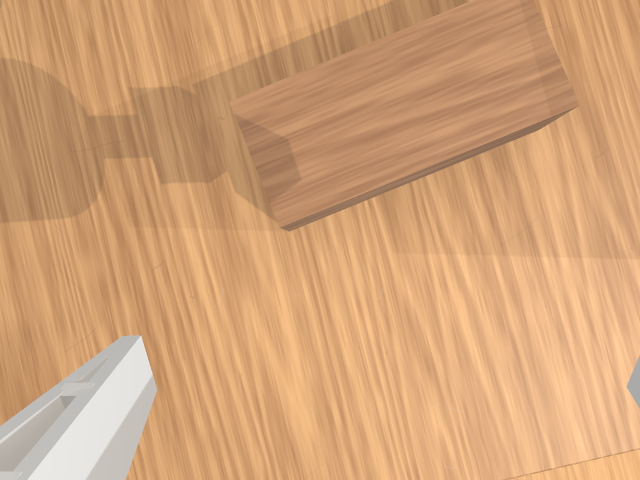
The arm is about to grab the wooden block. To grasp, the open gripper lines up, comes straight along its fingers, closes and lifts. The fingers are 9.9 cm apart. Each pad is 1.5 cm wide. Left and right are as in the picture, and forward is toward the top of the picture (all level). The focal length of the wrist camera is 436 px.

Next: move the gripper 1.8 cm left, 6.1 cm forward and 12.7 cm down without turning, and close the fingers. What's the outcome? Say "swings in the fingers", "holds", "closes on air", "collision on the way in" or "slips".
collision on the way in
